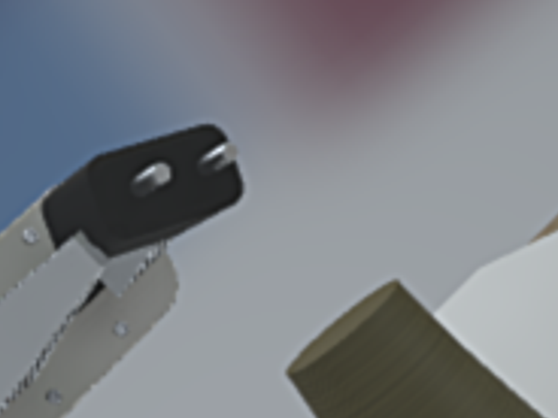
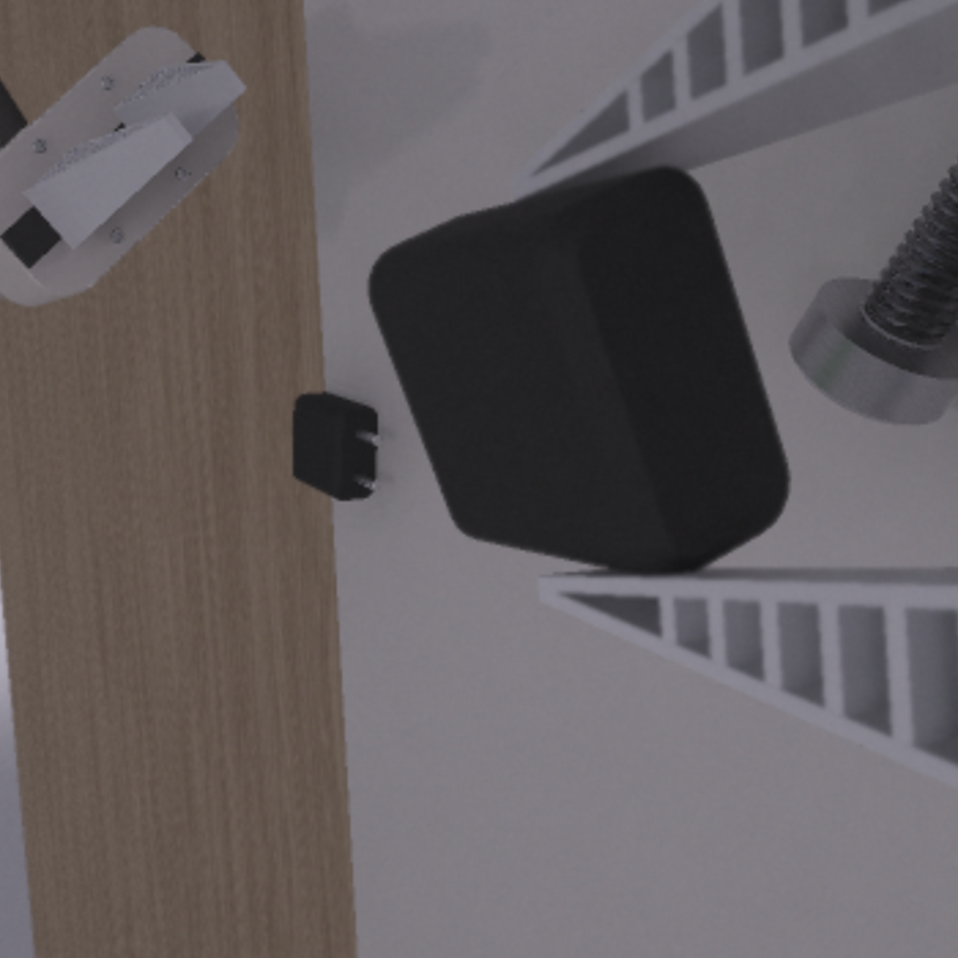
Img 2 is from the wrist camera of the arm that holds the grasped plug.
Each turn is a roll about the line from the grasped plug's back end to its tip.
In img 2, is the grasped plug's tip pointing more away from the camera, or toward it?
Away
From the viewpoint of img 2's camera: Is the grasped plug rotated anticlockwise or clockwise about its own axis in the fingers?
Anticlockwise
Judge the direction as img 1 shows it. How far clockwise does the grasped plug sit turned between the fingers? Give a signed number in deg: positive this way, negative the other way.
22
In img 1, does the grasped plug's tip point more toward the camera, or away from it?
Toward
